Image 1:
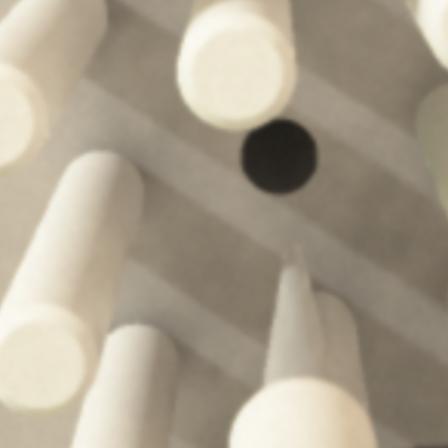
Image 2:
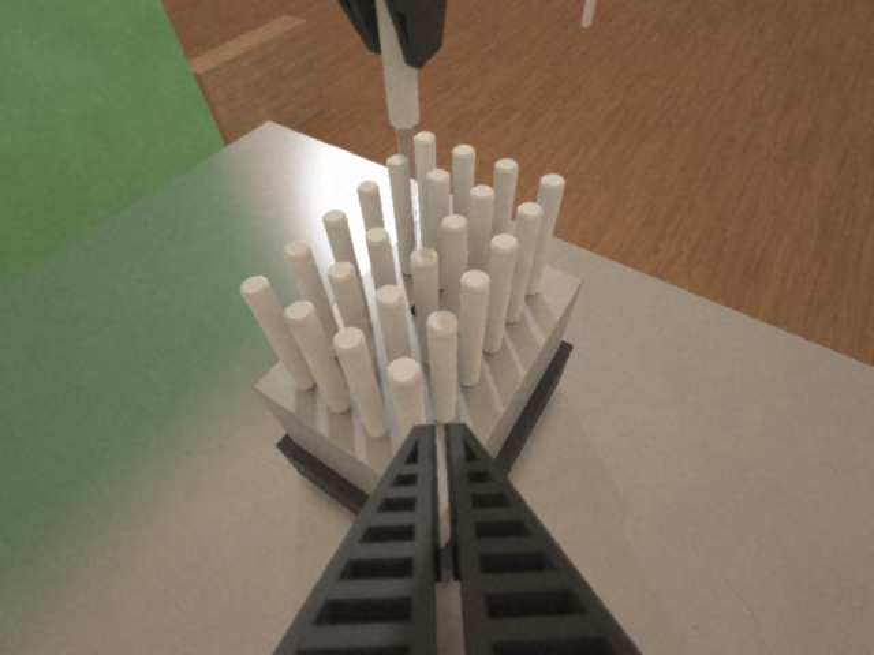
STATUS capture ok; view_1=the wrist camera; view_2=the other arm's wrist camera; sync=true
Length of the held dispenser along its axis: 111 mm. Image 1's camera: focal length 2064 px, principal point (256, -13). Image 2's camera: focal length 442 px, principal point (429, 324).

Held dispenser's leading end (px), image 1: (292, 246)
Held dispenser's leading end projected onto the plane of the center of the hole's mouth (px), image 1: (287, 153)
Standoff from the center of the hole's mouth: 40.6 mm
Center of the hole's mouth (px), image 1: (279, 156)
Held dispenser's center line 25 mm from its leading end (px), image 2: (410, 193)
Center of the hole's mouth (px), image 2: (419, 310)
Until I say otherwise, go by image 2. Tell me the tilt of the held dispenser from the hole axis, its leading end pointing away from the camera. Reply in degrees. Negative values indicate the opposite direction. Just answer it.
0
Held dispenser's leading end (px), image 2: (415, 246)
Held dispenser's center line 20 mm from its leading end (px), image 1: (296, 310)
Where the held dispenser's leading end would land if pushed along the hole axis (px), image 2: (420, 310)
